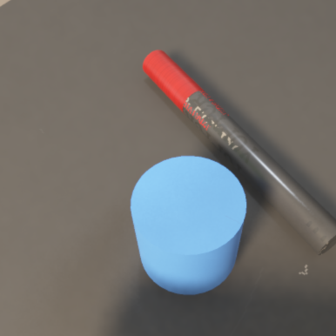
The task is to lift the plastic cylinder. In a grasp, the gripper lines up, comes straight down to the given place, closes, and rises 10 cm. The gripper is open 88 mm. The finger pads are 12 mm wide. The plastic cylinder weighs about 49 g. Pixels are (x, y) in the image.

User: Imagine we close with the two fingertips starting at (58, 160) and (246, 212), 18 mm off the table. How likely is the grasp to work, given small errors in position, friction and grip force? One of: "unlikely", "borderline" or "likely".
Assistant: borderline
